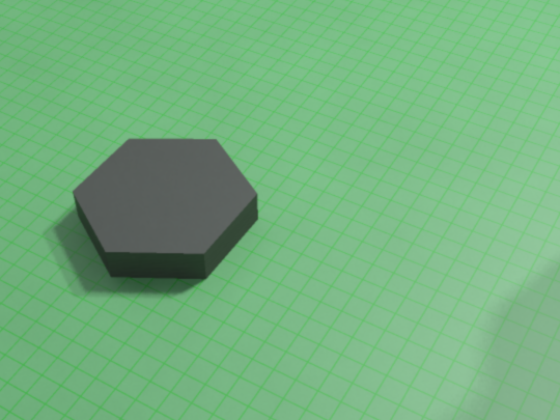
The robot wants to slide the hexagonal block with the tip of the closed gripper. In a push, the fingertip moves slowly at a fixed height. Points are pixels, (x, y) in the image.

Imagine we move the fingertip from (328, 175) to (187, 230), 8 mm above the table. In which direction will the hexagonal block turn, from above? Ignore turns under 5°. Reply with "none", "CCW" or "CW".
CW
